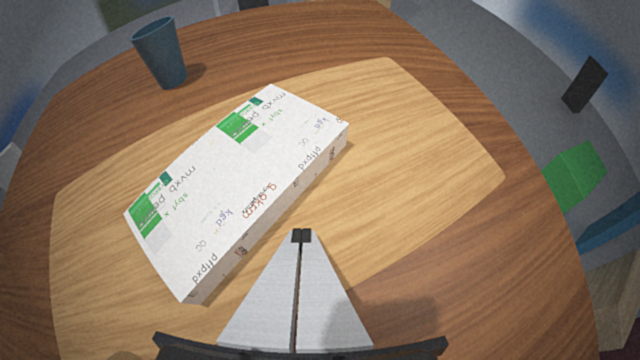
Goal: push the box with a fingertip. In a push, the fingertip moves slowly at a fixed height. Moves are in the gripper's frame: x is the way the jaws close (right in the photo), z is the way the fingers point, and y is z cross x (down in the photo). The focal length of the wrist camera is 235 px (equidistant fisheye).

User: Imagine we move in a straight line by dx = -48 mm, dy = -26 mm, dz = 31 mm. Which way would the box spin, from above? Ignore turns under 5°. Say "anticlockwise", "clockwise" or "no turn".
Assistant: no turn

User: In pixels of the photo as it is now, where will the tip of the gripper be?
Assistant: [244, 186]
